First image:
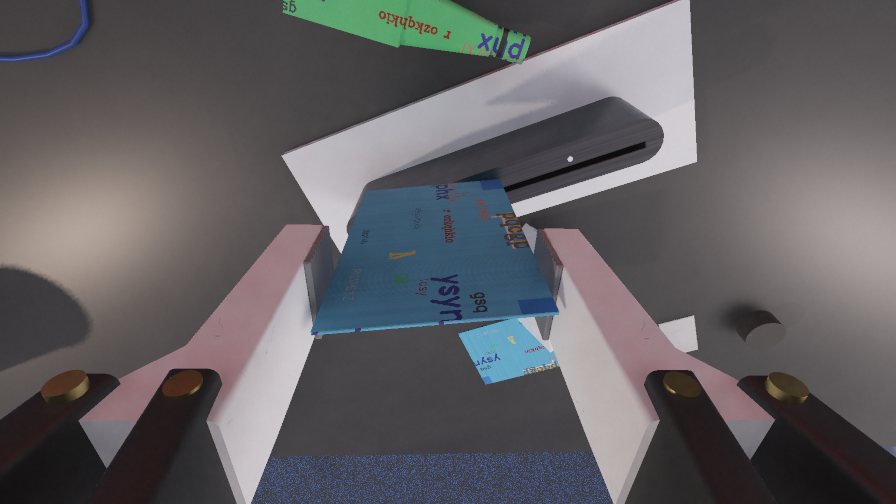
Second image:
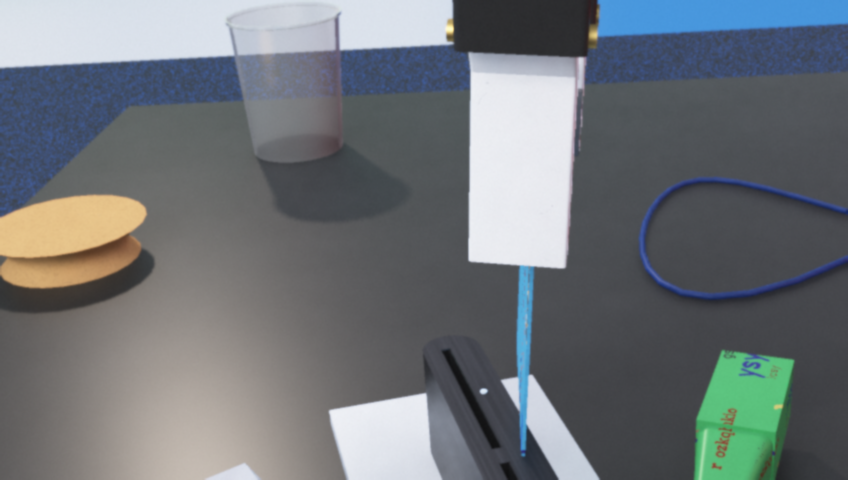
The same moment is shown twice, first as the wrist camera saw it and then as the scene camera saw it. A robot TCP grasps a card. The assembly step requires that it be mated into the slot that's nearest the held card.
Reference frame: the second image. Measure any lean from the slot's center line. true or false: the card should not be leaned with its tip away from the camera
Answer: true
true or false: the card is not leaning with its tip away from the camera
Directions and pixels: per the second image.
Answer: false
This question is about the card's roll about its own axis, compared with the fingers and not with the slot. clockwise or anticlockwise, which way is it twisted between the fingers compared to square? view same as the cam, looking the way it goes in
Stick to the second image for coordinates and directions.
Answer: anticlockwise
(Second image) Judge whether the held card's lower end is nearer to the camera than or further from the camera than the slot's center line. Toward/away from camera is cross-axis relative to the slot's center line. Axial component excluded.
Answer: Nearer
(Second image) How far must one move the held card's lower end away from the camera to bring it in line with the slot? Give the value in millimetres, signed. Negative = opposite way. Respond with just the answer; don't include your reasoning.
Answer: 4.6
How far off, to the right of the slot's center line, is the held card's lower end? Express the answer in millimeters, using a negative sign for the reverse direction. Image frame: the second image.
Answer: 14.2
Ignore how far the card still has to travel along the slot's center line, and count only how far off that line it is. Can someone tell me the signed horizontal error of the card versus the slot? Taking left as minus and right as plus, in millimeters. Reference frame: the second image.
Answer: +14.2 mm
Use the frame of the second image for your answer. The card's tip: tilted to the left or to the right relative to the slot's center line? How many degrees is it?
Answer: Left, 3.8°
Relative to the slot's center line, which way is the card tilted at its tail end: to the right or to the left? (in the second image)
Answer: Right
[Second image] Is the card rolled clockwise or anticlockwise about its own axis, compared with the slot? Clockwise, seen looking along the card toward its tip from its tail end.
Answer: Clockwise
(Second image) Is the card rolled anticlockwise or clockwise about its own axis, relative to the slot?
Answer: Clockwise
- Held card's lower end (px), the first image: [432, 185]
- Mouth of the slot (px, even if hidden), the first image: [425, 215]
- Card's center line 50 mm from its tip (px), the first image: [433, 244]
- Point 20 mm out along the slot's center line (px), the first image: [422, 240]
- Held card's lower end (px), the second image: [520, 395]
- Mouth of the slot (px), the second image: [469, 394]
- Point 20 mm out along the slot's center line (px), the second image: [465, 331]
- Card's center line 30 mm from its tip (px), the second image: [524, 301]
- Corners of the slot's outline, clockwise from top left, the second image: [441, 350], [449, 348], [501, 446], [492, 448]
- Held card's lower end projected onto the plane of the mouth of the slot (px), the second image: [520, 401]
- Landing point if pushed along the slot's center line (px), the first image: [432, 184]
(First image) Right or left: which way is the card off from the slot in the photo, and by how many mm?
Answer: Right, 1.3 mm
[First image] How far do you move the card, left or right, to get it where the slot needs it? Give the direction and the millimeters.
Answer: 1.3 mm left
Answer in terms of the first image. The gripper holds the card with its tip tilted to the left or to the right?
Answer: The tip is tilted to the left.
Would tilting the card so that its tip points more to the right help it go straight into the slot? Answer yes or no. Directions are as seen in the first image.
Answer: yes
